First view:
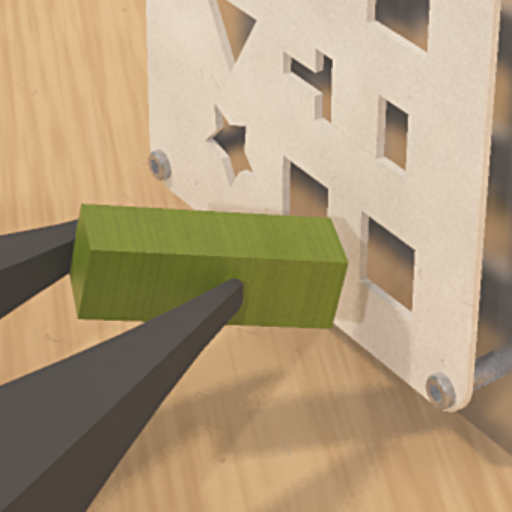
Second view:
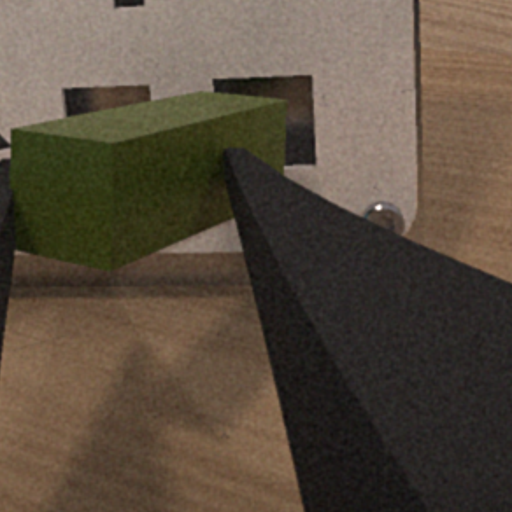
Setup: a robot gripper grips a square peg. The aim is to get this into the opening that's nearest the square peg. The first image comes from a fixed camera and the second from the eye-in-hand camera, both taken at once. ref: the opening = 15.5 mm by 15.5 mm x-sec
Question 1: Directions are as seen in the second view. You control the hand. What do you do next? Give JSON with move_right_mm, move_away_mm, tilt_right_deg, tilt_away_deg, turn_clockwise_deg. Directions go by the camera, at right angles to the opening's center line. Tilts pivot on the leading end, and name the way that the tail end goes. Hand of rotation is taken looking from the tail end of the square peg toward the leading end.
{"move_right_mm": 3.3, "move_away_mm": 0.1, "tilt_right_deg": 25, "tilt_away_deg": 8, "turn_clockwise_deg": -3}
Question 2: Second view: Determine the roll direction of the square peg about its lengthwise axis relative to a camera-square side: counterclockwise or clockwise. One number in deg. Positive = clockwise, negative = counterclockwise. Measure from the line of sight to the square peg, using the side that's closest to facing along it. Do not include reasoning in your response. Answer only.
21.9
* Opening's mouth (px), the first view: x=386, y=265
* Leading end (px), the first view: x=331, y=273
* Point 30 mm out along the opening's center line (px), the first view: x=249, y=323
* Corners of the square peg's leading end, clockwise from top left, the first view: x=330, y=217, x=348, y=262, x=331, y=329, x=314, y=282
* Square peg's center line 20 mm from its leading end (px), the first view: x=222, y=267
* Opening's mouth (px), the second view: x=264, y=124
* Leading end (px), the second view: x=241, y=142
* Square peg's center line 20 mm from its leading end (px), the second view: x=173, y=163
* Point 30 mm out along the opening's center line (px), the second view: x=260, y=198
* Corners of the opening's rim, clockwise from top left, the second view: x=212, y=78, x=312, y=74, x=316, y=169, x=218, y=171
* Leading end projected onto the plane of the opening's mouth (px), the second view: x=243, y=121
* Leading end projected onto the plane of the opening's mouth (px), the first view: x=375, y=254
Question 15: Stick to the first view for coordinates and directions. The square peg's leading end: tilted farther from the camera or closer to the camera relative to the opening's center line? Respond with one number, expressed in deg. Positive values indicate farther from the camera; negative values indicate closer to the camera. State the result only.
-10.9
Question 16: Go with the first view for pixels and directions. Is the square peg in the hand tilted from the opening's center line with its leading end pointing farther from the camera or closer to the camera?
Closer
